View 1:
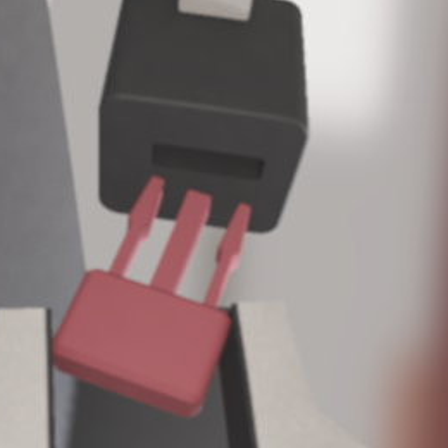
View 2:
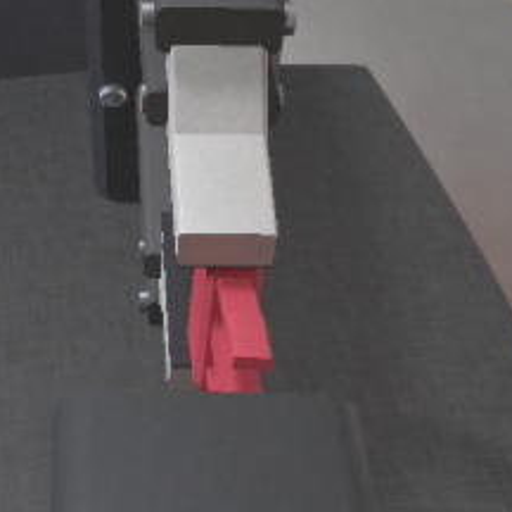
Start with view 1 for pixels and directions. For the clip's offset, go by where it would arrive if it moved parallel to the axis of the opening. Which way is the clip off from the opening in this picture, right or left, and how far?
Left, 0.7 mm
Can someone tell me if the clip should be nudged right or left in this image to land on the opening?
It should be nudged right.
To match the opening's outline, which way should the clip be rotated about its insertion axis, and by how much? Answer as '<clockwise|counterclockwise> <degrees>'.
clockwise 2
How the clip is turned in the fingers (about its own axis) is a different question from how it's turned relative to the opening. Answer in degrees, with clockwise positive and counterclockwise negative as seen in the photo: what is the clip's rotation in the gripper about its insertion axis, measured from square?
-4°
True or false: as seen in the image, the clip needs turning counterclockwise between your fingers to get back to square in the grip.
False
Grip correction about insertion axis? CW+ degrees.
+4°
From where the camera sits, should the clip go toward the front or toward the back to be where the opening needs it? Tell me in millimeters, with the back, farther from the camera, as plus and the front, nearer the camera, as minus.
+3.7 mm
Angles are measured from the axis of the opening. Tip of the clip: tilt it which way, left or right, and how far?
13° to the left
